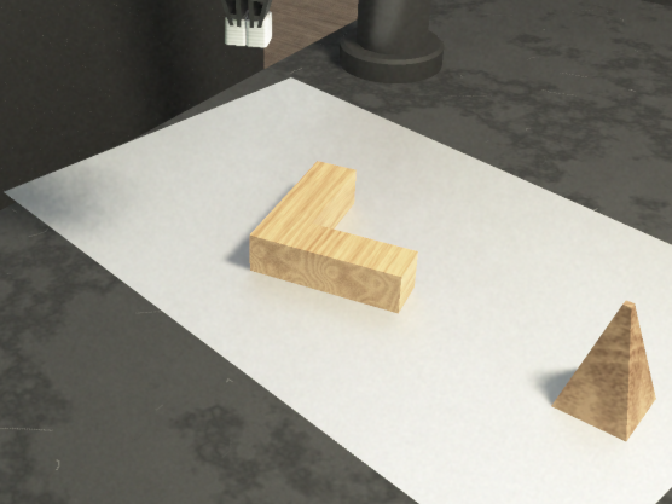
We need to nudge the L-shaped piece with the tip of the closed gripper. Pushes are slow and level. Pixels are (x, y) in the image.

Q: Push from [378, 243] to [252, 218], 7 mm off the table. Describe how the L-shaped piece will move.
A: It slides, and turns counterclockwise by about 25° (seen from above).
